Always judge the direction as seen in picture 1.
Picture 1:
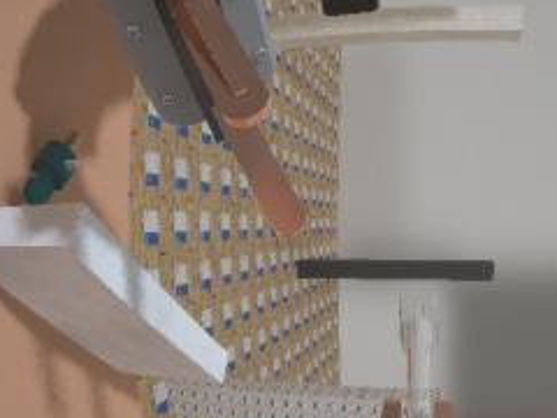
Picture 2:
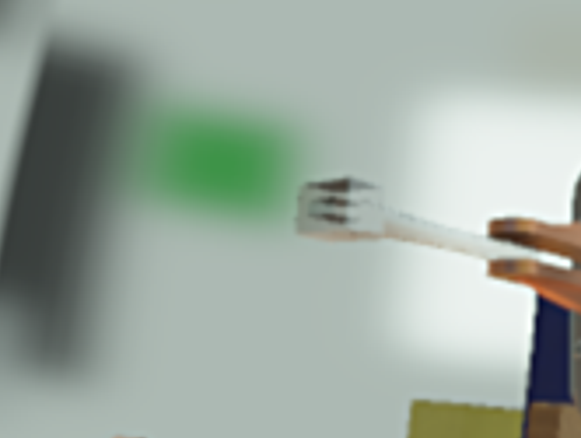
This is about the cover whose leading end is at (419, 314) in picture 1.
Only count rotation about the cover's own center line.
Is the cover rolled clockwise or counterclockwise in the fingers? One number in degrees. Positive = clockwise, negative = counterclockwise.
-2
